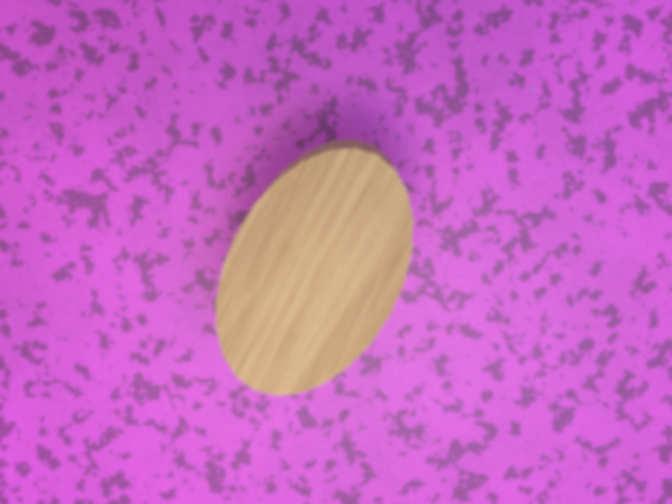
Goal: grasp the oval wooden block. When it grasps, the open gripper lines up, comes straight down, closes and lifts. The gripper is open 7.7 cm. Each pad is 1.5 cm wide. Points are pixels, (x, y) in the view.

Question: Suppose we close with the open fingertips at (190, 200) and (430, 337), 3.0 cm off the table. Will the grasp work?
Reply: Yes.
